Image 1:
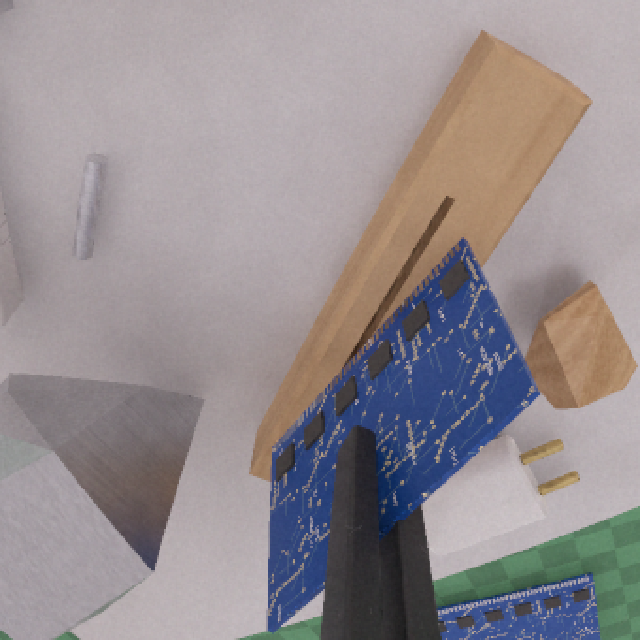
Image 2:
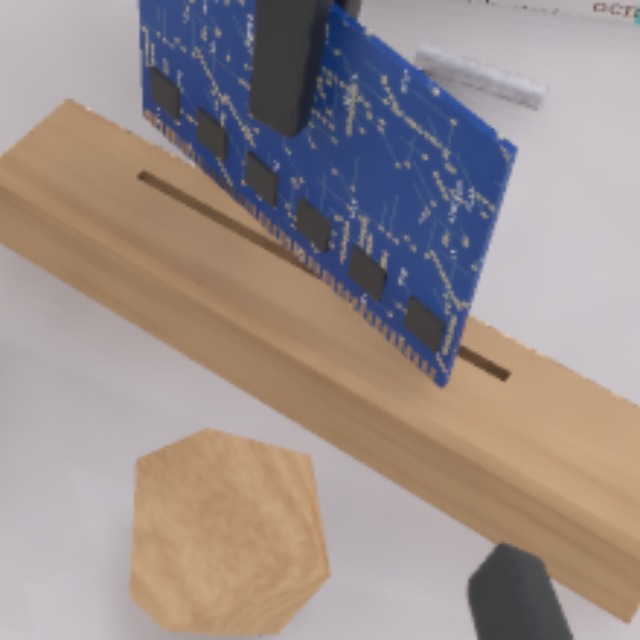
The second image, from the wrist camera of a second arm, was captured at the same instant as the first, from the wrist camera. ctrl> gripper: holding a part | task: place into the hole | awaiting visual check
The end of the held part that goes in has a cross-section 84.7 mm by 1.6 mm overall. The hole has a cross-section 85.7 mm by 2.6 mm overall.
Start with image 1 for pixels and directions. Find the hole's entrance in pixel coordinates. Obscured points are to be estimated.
[372, 327]
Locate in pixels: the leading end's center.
[361, 351]
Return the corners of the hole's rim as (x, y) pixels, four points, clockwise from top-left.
[444, 198], [453, 203], [314, 431], [306, 428]
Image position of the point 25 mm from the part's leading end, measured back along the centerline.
[368, 407]
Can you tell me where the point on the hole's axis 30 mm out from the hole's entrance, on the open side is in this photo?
[373, 396]
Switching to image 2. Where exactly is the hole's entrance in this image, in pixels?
[312, 269]
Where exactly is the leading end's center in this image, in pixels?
[285, 242]
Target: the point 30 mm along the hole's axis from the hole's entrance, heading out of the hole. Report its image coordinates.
[320, 160]
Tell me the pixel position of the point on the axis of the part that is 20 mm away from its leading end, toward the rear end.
[291, 176]
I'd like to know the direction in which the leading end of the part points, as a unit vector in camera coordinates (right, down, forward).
[-0.01, 0.56, 0.83]
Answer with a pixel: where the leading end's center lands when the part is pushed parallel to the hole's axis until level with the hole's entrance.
[284, 253]
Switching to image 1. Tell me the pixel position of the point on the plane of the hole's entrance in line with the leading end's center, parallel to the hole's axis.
[361, 344]
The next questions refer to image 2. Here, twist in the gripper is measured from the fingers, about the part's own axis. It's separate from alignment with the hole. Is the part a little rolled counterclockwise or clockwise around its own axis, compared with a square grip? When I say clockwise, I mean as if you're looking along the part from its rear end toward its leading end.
clockwise
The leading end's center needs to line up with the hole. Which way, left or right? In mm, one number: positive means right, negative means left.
+5.5
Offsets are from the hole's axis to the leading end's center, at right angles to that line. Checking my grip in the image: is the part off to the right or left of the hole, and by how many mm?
Left, 5.5 mm
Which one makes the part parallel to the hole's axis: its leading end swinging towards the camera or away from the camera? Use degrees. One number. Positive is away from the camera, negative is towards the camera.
-4.4
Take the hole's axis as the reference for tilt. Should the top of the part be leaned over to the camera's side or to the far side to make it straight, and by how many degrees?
To the far side, 4.4 degrees.
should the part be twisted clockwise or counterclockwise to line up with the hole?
counterclockwise
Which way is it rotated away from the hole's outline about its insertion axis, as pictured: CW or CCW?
CW
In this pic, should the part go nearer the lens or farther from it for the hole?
Nearer
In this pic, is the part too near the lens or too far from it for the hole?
Too far
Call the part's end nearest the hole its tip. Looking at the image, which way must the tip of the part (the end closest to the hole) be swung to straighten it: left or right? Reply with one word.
right
